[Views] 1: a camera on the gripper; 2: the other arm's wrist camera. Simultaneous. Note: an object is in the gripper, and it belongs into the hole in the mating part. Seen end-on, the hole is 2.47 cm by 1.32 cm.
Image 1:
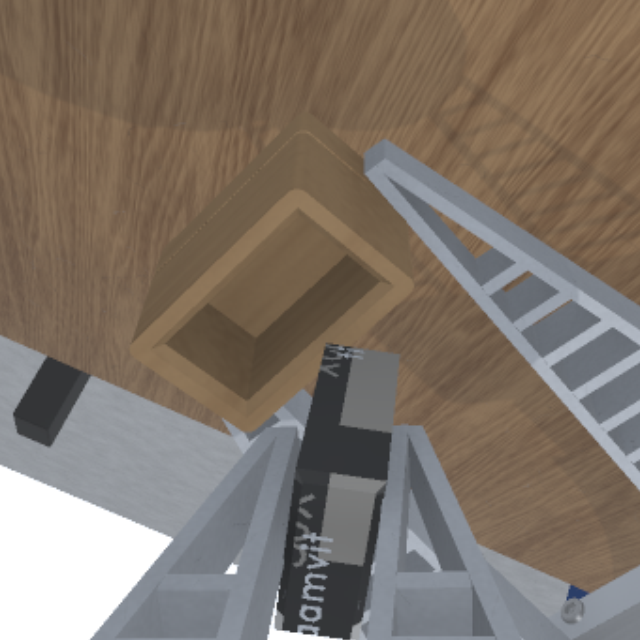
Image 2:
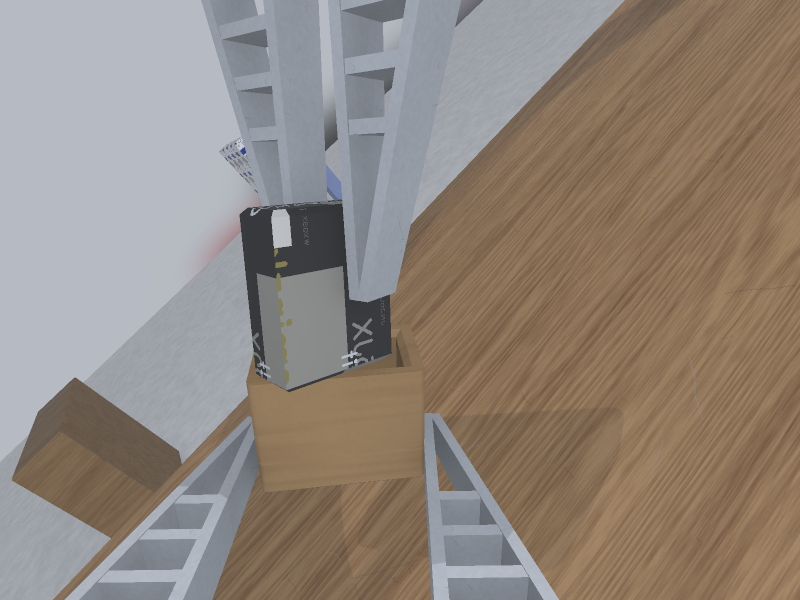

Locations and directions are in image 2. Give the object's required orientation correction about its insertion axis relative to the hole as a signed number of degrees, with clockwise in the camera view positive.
36°
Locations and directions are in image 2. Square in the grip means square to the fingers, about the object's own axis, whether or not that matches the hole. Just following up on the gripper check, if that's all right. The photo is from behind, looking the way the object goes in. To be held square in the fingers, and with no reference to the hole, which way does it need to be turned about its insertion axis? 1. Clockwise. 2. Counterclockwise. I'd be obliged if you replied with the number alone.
2
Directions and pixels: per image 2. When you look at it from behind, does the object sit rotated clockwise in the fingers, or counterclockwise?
clockwise
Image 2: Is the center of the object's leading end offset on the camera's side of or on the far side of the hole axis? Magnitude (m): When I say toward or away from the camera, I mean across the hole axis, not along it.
0.0149 m to the camera's side
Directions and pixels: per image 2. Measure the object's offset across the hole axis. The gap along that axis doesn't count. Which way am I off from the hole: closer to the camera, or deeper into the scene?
Closer to the camera.
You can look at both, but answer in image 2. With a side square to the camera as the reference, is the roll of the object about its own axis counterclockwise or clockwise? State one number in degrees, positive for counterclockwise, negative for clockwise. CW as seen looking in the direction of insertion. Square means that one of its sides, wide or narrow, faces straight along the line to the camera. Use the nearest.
34
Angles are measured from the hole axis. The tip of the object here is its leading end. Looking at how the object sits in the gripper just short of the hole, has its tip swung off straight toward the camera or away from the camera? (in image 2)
Its tip has swung 8° toward the camera.
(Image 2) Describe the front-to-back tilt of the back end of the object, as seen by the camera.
Leaning away from the camera
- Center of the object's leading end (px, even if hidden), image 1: (352, 416)
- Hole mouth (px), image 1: (270, 318)
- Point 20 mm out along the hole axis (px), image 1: (257, 425)
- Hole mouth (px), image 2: (335, 351)
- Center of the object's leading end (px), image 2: (326, 368)
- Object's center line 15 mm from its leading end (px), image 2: (320, 277)
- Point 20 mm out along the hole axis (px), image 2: (328, 251)
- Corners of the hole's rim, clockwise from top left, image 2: (273, 340), (395, 331), (404, 363), (266, 374)
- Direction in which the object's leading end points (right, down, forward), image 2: [0.03, 0.97, 0.25]
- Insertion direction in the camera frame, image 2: [0.02, 0.92, 0.39]
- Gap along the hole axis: 0.0049 m
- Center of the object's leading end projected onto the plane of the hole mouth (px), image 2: (329, 394)
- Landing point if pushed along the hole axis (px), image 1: (352, 391)
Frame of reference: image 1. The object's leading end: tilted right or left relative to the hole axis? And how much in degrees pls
6° right
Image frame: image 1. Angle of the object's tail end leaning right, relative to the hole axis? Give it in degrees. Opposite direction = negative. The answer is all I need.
-6
